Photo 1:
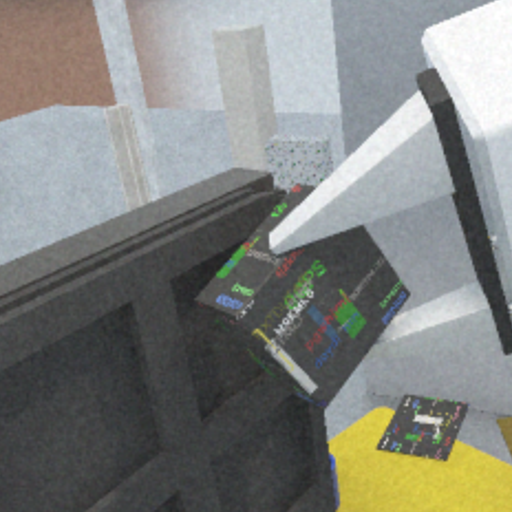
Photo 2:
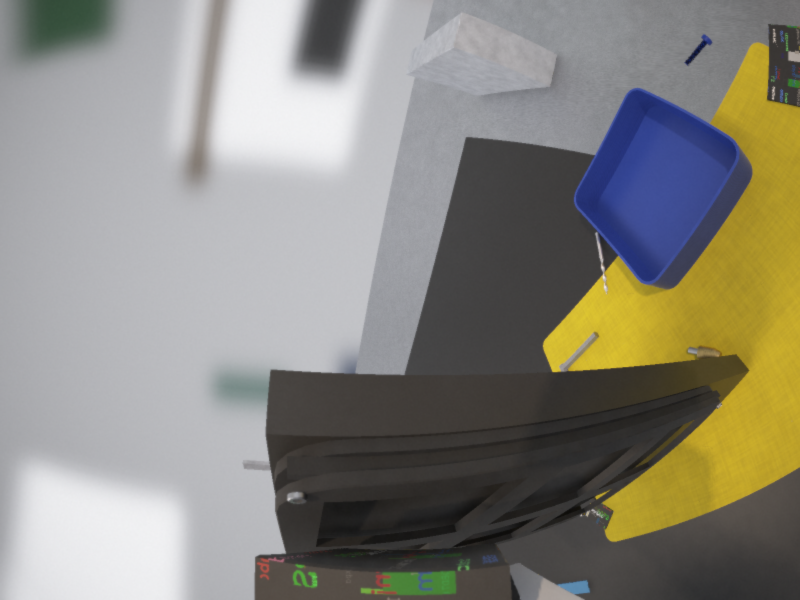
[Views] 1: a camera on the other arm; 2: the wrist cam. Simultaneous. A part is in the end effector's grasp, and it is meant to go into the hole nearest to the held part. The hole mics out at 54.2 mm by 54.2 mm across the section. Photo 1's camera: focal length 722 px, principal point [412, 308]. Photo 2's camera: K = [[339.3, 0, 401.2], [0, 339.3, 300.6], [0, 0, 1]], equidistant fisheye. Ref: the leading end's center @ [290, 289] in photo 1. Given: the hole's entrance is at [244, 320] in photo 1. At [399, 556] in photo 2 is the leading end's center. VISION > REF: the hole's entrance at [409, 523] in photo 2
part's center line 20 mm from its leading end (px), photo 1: [327, 302]
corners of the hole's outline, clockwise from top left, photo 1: [169, 279], [282, 218], [300, 350], [202, 428]
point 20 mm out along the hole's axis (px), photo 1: [291, 331]
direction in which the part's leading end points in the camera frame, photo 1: [-0.71, -0.21, 0.67]
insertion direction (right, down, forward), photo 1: [-0.88, -0.19, 0.44]
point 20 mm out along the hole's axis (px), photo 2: [423, 584]
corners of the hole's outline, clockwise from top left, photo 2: [324, 502], [528, 476], [456, 531], [315, 547]
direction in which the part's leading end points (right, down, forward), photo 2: [-0.03, -0.79, 0.61]
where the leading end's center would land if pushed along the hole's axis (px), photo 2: [391, 516]
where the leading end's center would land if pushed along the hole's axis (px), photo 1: [262, 283]
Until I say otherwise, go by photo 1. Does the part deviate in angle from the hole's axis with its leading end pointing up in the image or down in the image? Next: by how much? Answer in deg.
up, 4°
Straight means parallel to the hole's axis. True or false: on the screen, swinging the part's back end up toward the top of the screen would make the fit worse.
False
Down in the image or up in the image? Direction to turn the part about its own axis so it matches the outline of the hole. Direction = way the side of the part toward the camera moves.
up
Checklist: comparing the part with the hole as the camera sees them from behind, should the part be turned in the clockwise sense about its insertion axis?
Yes
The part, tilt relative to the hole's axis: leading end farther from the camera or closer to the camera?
farther
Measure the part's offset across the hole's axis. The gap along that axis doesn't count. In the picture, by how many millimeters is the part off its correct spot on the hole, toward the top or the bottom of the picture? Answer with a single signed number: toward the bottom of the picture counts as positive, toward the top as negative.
-14 mm
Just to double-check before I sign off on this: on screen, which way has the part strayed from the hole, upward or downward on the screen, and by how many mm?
Upward, 14 mm
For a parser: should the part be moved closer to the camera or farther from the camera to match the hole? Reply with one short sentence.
It should be moved closer to the camera.
